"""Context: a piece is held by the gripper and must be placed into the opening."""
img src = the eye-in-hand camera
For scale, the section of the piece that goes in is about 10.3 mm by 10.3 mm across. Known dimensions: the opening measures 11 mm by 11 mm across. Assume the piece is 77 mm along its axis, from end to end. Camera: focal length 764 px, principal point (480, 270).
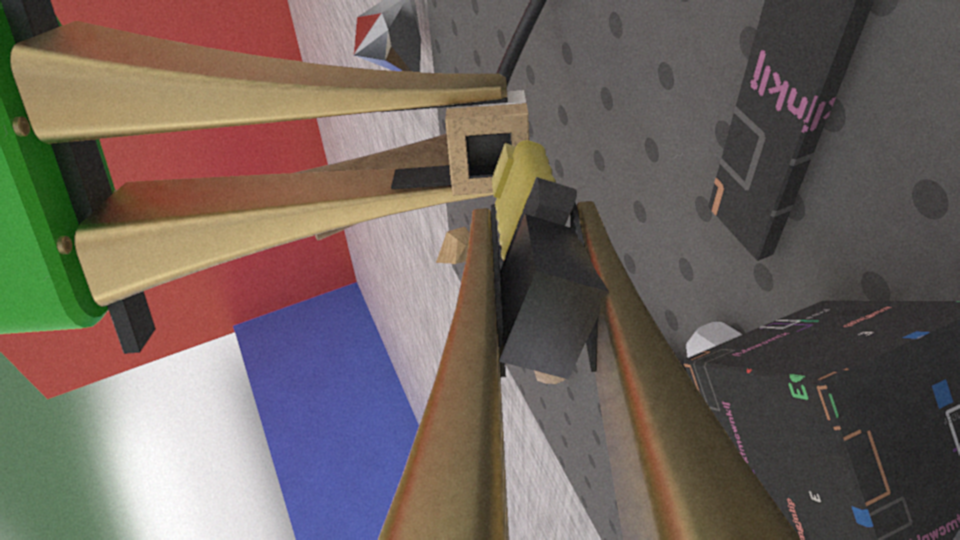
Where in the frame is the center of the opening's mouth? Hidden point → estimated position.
(489, 156)
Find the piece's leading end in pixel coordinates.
(517, 167)
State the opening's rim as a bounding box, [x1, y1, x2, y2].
[466, 134, 511, 177]
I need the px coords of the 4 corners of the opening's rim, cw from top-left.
(466, 137), (509, 134), (511, 174), (470, 177)
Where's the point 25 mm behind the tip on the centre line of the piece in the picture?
(525, 205)
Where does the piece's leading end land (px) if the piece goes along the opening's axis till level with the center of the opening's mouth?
(515, 155)
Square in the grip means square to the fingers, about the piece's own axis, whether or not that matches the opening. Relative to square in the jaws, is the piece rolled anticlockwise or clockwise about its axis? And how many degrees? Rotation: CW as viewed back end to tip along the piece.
22.7° clockwise
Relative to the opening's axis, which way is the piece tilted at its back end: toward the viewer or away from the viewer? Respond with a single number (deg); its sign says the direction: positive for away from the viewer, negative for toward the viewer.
-0.4
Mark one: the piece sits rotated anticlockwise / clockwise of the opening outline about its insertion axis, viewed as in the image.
clockwise
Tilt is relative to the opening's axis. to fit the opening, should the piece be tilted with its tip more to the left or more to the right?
right
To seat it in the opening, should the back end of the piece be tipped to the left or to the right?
left
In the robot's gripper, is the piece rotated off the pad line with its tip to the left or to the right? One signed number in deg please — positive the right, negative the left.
-1.7
